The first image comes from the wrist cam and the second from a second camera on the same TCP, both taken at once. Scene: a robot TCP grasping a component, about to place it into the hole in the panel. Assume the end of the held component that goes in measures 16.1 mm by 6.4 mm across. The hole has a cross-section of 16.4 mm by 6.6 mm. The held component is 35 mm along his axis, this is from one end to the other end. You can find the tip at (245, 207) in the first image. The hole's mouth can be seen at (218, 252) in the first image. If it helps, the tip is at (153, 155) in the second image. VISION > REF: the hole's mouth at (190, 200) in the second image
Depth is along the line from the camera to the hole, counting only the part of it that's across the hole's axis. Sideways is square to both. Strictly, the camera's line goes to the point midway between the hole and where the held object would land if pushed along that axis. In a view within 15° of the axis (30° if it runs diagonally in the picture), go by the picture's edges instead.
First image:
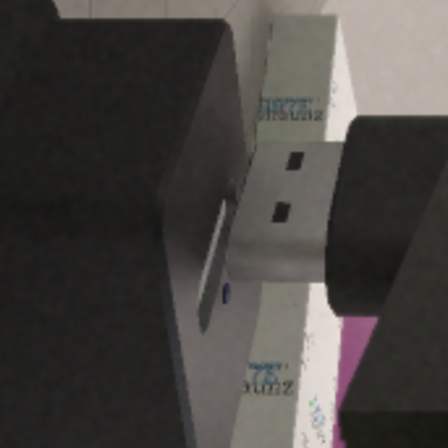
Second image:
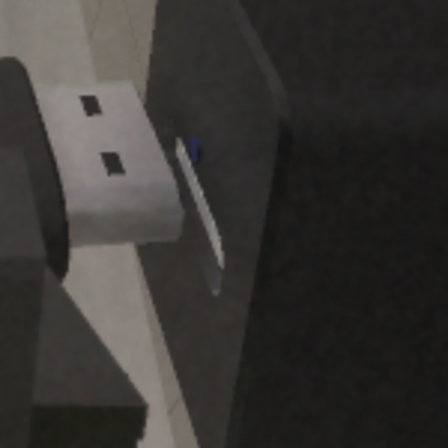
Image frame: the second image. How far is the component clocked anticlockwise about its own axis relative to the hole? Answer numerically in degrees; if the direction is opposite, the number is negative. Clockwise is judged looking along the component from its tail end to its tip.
0
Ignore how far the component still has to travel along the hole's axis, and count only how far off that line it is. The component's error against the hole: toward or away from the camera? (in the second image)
Away
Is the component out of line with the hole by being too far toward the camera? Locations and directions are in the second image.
No
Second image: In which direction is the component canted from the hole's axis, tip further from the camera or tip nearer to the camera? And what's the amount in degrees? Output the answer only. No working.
0 deg
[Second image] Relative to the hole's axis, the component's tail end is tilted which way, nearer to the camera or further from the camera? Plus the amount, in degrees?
0 deg
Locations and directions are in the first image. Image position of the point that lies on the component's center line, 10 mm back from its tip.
(334, 208)
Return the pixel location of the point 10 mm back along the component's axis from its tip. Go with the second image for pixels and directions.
(50, 162)
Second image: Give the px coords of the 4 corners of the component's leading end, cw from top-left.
(129, 68), (186, 200), (180, 252), (125, 116)
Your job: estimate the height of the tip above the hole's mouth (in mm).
1.7
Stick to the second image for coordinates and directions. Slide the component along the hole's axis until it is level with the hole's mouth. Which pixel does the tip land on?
(171, 155)
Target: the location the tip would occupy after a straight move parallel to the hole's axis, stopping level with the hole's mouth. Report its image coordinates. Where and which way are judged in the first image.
(230, 207)
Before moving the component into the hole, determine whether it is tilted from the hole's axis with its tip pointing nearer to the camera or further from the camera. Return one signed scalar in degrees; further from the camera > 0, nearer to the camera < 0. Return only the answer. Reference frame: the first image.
3
